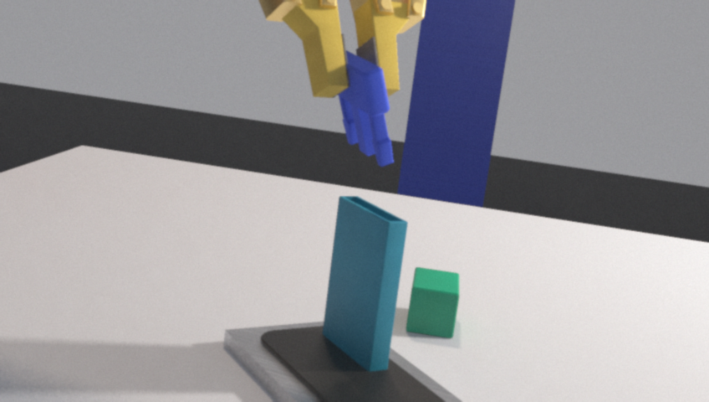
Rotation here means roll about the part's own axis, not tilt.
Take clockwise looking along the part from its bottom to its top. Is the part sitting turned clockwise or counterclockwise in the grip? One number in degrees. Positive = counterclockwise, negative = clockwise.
5.9
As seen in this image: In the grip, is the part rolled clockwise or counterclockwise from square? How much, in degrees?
5.9 degrees clockwise
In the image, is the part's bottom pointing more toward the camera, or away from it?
Away
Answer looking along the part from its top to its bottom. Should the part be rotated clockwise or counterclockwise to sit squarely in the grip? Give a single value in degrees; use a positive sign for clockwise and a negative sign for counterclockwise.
-5.9
